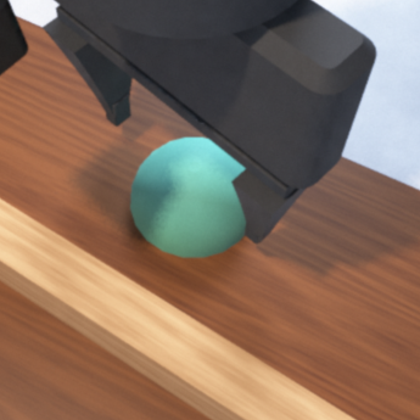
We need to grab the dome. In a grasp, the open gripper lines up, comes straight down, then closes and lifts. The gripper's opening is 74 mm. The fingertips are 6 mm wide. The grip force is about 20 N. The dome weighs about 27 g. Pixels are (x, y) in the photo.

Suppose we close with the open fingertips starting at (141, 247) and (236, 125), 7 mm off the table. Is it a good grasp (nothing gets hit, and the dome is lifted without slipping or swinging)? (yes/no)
yes
